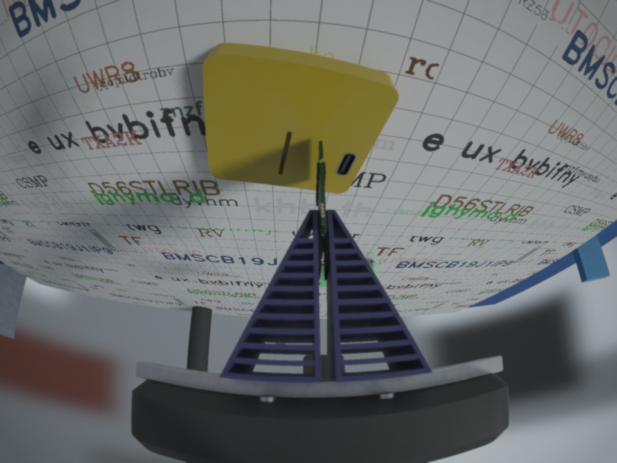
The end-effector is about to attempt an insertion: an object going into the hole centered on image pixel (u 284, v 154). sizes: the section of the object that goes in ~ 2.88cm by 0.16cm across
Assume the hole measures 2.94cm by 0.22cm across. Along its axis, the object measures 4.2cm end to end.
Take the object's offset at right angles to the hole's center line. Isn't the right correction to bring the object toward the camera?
Yes

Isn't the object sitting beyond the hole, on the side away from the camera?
Yes

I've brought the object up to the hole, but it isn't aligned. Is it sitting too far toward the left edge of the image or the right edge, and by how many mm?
The right edge, 16.6 mm

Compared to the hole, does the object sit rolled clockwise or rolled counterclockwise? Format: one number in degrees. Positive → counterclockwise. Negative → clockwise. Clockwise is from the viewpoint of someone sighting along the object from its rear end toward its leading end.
13

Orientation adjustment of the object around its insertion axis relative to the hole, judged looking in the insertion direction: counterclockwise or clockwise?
clockwise
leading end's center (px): [319, 163]
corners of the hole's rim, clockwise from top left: [287, 131], [292, 132], [282, 174], [278, 174]
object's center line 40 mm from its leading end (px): [322, 239]
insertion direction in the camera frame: [0.00, -0.88, 0.48]
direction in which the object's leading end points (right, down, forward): [0.00, -0.87, 0.49]
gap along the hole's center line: 3.5 mm
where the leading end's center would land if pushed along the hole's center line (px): [319, 158]
